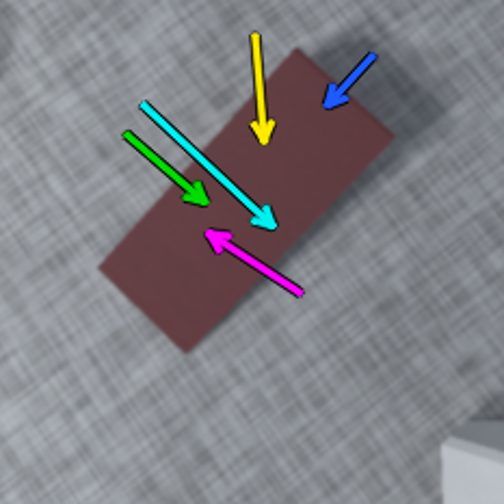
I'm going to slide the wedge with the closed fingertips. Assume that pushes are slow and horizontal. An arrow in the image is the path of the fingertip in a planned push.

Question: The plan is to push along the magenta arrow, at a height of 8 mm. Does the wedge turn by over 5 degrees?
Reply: Yes
